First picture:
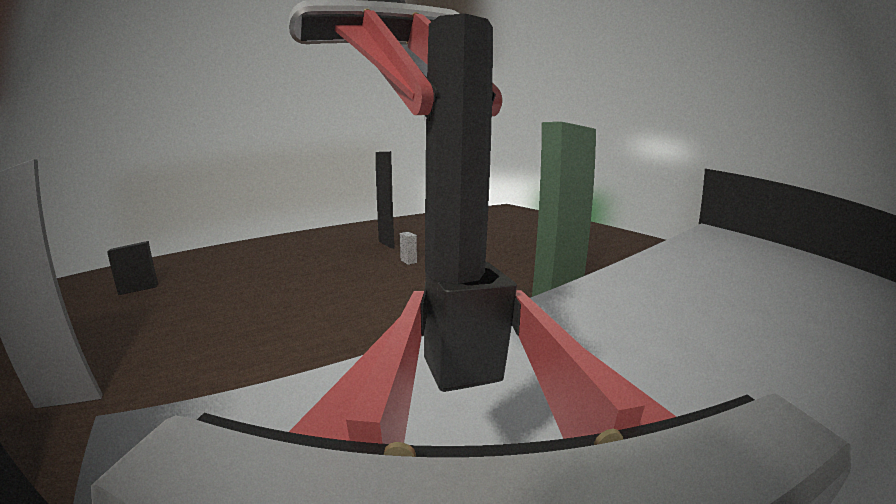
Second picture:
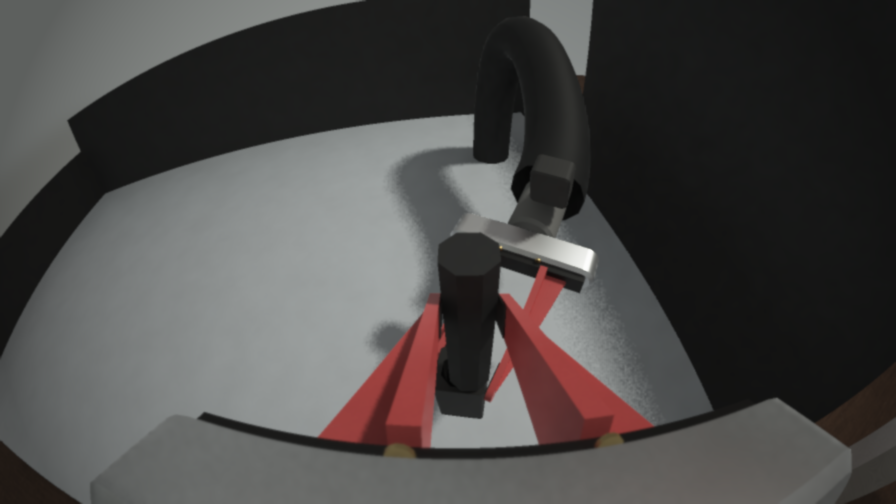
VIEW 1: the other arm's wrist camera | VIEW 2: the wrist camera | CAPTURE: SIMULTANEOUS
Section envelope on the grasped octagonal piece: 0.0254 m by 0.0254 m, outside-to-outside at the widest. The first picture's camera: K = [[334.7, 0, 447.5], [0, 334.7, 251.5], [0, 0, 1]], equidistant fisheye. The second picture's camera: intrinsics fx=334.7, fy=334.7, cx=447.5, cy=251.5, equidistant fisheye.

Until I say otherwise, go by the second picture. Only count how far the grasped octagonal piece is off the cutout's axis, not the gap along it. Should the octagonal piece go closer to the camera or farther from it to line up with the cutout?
Farther
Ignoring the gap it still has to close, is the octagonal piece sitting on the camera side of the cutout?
Yes
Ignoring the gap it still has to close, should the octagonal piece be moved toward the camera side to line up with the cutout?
No
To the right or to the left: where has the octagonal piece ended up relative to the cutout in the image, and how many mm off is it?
To the right, 5.3 mm
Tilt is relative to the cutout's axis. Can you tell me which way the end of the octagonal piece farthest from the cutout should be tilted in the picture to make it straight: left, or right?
Left
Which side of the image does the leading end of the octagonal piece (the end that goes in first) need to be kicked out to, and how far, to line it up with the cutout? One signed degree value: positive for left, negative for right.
-1.9°
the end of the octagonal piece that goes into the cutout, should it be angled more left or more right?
right
